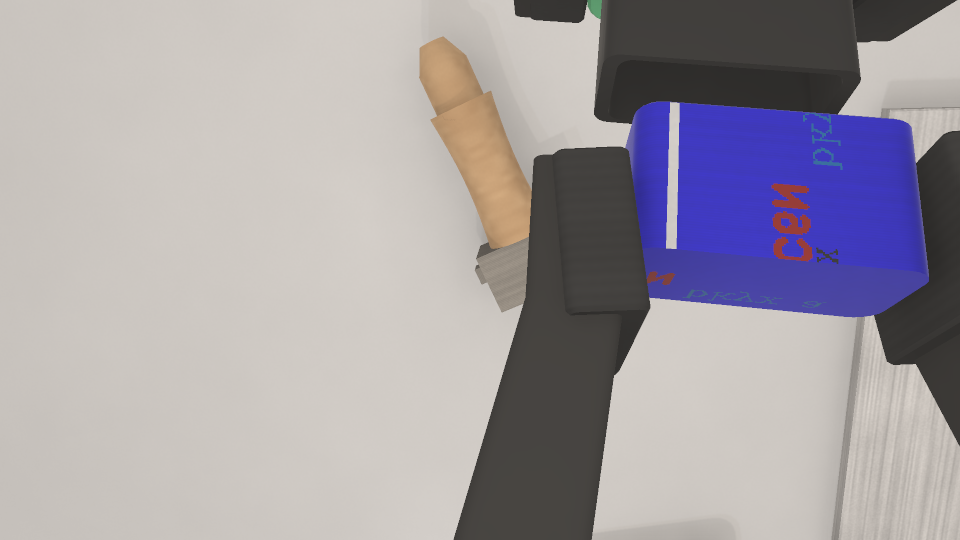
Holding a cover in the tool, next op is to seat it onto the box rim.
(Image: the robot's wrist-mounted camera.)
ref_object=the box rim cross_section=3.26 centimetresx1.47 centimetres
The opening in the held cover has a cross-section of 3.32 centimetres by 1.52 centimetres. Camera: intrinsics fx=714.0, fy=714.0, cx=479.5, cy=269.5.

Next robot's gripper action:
Move the cover 0.0048 m to the left and 0.0058 m toward the viewer. Then guide it straight on.
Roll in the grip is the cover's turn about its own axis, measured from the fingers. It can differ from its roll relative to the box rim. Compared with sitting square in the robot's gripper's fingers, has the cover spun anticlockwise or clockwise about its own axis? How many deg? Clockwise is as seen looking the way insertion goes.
0°
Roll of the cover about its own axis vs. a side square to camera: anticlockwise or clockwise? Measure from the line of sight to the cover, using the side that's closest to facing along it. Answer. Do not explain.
Clockwise
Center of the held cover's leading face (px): (756, 144)
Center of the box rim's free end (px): (718, 98)
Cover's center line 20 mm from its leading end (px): (760, 278)
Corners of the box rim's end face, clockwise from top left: (604, 53), (867, 72), (820, 138), (592, 120)
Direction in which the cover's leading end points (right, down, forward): [0.12, -0.93, 0.36]
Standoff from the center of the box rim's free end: 0.0041 m
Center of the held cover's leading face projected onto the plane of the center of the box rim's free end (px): (755, 120)
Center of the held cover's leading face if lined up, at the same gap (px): (718, 123)
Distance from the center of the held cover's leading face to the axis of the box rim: 0.0075 m
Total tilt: 2°
